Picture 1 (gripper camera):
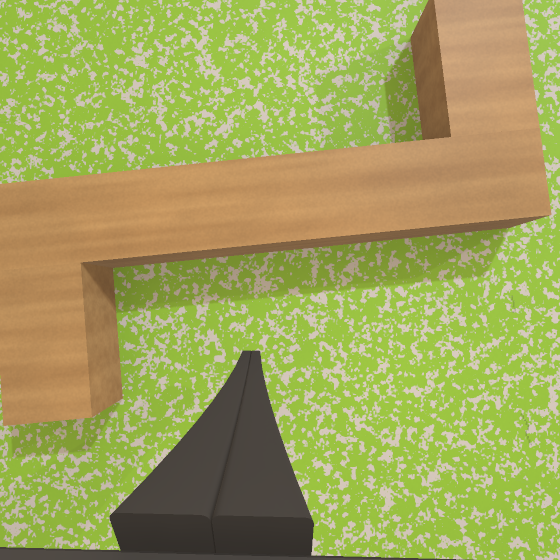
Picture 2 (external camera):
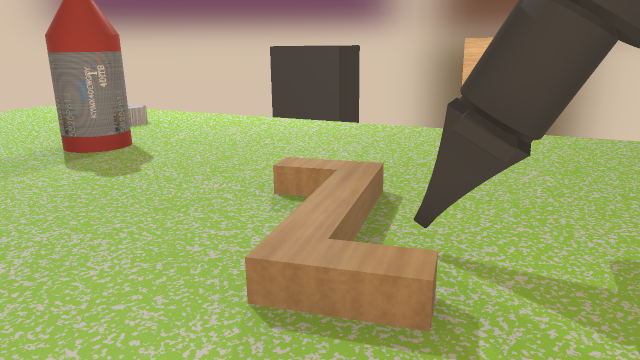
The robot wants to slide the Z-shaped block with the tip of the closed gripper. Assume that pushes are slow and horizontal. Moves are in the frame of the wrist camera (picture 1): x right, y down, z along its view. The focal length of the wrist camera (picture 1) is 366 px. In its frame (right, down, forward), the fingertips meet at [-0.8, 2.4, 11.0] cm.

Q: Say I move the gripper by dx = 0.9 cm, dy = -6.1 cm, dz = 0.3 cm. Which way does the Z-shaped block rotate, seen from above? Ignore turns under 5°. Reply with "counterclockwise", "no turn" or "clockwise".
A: no turn

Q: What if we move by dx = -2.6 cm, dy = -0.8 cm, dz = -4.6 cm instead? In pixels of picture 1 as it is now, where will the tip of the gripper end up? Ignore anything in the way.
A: [79, 371]

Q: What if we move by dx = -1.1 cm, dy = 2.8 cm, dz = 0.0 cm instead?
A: [216, 450]
